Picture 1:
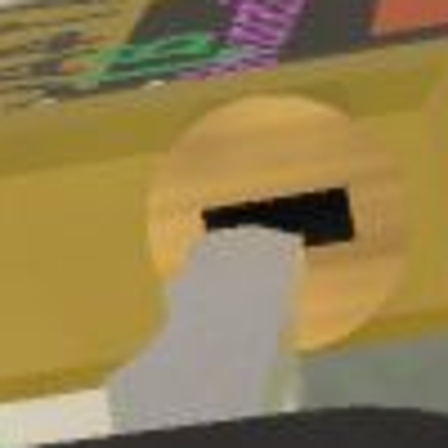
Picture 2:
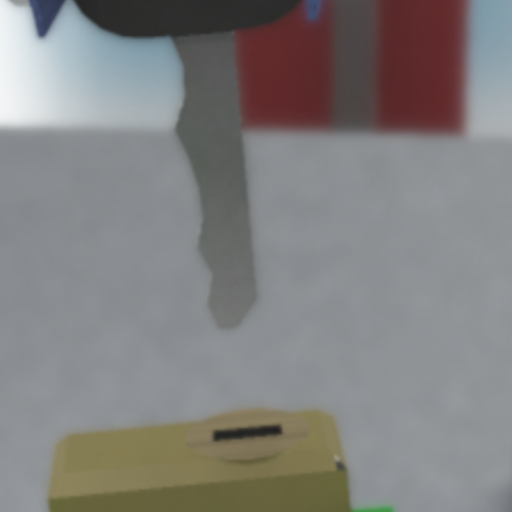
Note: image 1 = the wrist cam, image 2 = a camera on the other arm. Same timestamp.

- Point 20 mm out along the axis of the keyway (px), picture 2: (229, 248)
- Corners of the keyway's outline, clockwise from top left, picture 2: (212, 431), (281, 424), (282, 435), (213, 442)
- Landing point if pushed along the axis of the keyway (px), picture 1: (255, 196)

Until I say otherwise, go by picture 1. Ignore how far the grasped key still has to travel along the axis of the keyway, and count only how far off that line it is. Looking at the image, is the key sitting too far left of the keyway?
Yes

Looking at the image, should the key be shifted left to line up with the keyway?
No
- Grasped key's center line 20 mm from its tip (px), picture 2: (208, 135)

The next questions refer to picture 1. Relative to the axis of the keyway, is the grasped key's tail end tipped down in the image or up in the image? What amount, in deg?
1.5 degrees down
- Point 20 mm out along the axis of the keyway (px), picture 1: (245, 333)
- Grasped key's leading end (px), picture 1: (235, 252)
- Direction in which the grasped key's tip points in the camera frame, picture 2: [0.10, 0.94, 0.32]
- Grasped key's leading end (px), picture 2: (227, 325)

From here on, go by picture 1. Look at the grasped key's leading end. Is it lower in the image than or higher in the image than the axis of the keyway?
Higher

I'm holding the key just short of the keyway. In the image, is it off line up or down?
up
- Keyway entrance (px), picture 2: (247, 433)
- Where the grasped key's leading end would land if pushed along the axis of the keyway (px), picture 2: (238, 427)
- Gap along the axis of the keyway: 11.3 mm
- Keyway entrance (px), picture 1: (278, 224)
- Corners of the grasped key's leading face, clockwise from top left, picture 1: (209, 231), (253, 225), (261, 273), (217, 279)

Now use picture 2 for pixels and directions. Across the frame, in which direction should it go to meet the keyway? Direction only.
right

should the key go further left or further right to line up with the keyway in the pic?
further right

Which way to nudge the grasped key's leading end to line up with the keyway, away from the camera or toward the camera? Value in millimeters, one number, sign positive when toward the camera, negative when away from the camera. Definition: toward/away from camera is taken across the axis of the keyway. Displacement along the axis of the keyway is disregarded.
1.6

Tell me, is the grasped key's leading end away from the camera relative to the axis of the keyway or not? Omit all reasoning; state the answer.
Yes
